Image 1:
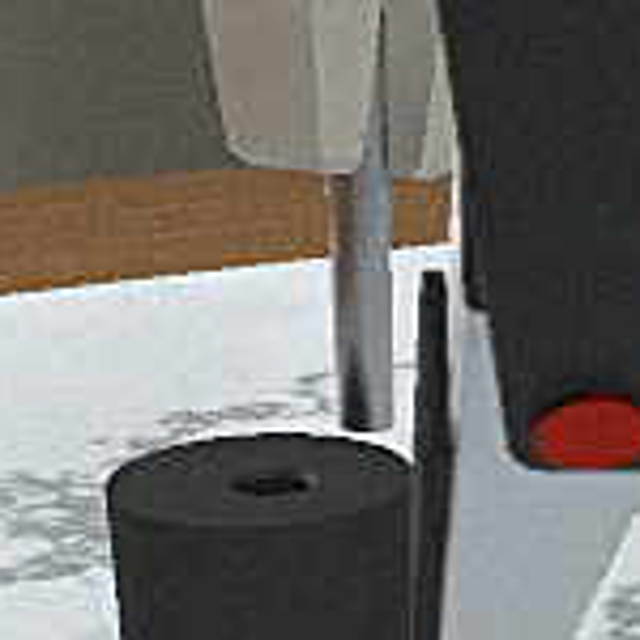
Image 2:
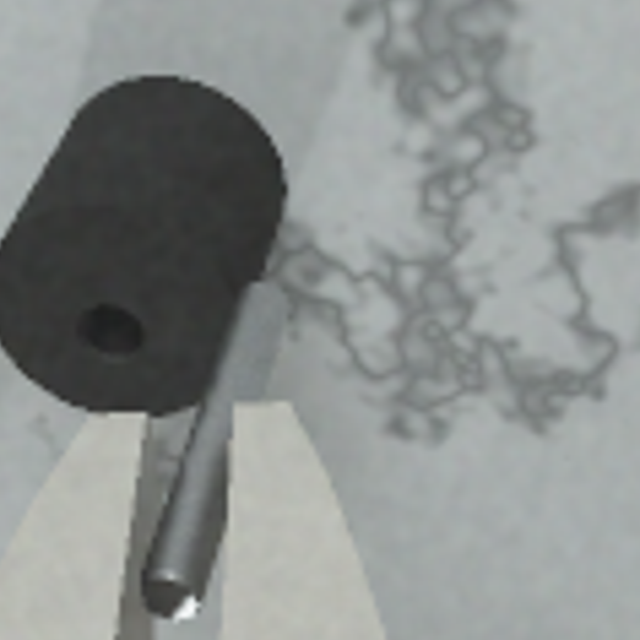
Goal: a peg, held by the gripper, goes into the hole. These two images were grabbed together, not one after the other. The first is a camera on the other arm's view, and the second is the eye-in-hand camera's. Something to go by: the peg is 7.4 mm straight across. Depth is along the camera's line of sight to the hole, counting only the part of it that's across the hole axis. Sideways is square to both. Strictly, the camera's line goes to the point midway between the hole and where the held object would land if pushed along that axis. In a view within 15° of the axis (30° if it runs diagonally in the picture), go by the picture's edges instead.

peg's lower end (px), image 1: [366, 427]
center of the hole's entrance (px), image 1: [274, 481]
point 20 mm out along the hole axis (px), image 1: [263, 310]
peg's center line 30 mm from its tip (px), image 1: [358, 184]
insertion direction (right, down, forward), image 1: [0.04, 0.89, 0.44]
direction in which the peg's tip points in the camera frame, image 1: [0.03, 0.89, 0.45]
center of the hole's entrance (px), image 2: [111, 334]
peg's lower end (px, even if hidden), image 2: [263, 302]
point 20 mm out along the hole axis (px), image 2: [71, 423]
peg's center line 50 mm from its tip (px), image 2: [180, 562]
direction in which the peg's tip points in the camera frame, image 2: [0.13, -0.61, 0.78]
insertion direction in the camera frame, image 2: [0.13, -0.60, 0.79]
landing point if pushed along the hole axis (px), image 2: [264, 302]
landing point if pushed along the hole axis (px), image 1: [366, 428]
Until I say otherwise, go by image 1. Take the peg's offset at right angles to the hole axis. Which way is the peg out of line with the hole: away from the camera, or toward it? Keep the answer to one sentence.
It is out of line away from the camera.
